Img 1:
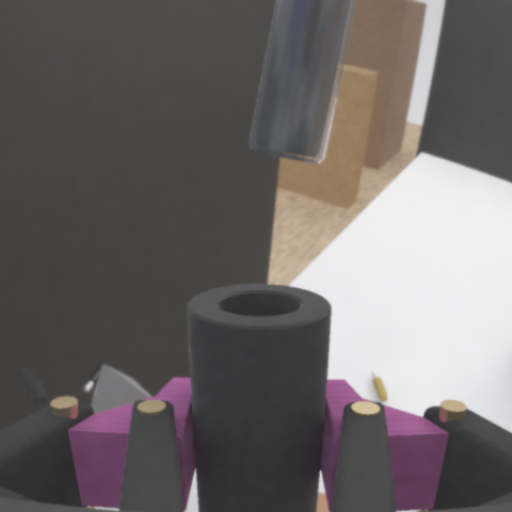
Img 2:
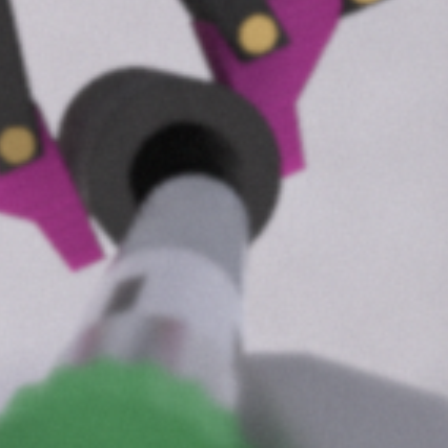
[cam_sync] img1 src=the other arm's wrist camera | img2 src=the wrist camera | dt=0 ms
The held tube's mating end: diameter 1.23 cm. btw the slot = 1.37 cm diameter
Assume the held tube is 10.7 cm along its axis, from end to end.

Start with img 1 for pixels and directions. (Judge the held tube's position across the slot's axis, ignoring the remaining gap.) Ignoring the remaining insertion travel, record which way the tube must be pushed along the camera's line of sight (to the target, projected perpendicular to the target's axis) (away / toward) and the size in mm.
Toward, 2 mm
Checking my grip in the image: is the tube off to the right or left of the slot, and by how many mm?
Right, 4 mm
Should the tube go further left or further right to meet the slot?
left
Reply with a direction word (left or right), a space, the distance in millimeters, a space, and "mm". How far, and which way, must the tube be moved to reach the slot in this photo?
left 4 mm
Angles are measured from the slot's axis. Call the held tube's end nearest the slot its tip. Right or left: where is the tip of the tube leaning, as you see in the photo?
left
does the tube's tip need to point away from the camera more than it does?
no
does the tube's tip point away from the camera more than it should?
yes
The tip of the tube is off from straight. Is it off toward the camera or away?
away
